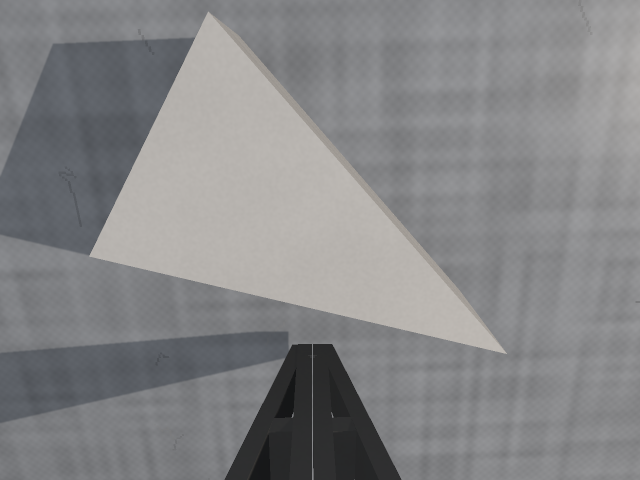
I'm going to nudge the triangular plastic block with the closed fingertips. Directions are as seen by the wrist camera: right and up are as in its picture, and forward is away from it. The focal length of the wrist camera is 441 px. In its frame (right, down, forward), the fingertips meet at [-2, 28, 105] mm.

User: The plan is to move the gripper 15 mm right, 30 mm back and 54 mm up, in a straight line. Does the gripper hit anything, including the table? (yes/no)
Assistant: yes
